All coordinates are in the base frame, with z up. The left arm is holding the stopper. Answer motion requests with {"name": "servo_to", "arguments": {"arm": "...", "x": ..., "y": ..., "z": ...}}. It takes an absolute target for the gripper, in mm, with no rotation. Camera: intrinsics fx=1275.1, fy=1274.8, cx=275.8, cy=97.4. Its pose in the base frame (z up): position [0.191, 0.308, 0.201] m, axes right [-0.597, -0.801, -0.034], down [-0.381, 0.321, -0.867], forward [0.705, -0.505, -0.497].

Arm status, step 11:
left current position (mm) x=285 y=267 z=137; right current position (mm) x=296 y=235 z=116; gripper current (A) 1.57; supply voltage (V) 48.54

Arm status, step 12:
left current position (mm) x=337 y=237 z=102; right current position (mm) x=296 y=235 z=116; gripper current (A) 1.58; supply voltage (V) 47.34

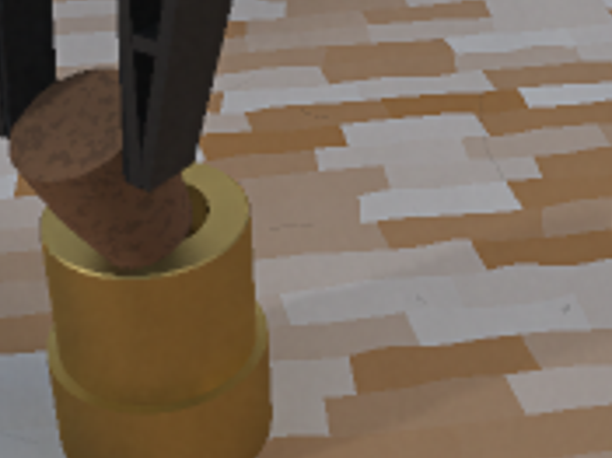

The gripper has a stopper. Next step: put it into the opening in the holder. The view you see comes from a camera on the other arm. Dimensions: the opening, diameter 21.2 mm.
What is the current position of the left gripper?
x=337 y=237 z=102

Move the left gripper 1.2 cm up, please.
{"name": "servo_to", "arguments": {"arm": "left", "x": 337, "y": 237, "z": 114}}

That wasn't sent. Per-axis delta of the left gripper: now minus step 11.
x=52 y=-30 z=-35

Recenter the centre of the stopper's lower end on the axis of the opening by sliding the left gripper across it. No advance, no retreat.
{"name": "servo_to", "arguments": {"arm": "left", "x": 344, "y": 233, "z": 102}}
